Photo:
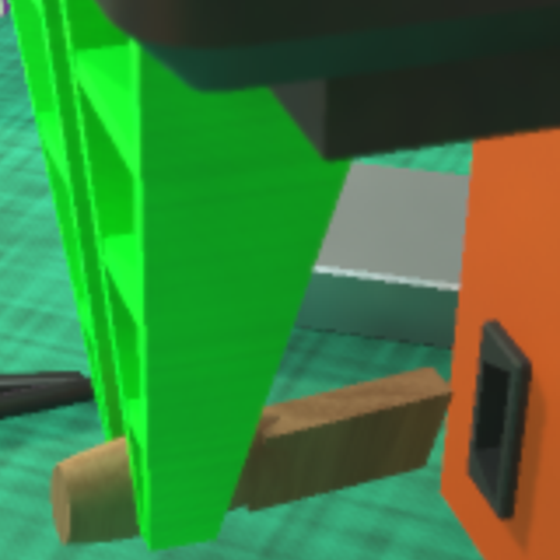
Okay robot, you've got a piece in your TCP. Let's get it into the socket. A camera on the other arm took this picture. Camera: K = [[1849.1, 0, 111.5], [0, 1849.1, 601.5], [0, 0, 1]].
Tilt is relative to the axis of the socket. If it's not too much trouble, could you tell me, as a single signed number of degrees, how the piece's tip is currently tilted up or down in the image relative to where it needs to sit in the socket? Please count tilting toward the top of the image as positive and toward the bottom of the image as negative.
+4°

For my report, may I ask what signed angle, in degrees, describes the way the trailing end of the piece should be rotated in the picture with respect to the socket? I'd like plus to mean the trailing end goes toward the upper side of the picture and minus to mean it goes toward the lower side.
+4°

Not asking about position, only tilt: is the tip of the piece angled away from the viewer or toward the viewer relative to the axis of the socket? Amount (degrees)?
3 degrees away

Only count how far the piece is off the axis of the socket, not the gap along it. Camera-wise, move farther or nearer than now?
Farther

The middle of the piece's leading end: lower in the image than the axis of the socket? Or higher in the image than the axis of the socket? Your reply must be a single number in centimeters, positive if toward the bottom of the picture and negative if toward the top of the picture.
-0.21

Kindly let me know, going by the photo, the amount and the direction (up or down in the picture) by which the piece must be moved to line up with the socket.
Down, 2.1 mm

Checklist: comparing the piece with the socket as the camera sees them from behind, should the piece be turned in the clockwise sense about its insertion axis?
No

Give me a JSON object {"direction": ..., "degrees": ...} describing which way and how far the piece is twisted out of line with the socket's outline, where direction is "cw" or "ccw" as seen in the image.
{"direction": "cw", "degrees": 22}
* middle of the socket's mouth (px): (490, 422)
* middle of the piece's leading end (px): (431, 412)
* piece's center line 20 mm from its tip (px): (254, 457)
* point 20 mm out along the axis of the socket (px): (311, 453)
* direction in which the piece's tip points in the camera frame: [0.95, -0.25, 0.21]
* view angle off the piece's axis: 67 degrees
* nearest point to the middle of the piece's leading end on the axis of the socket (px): (429, 433)
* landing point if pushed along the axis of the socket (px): (493, 402)
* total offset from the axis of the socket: 0.27 cm
